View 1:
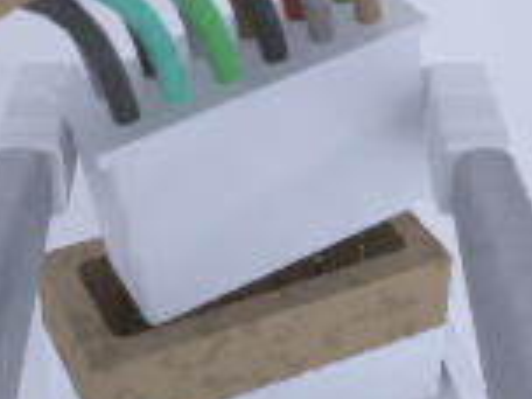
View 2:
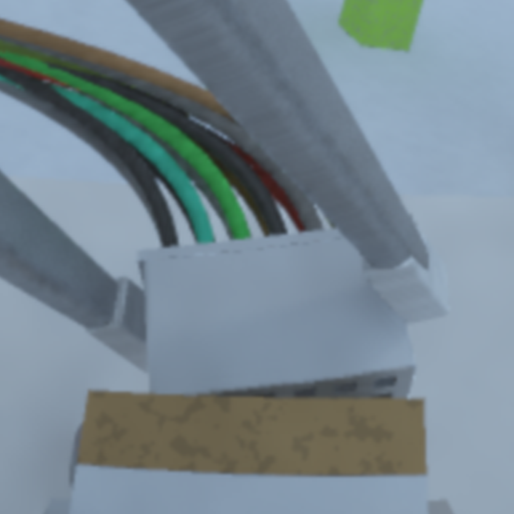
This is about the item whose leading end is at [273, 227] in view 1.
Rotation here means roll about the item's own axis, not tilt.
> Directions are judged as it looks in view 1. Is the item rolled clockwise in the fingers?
no
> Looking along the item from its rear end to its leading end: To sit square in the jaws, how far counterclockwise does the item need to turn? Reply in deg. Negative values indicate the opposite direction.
-26
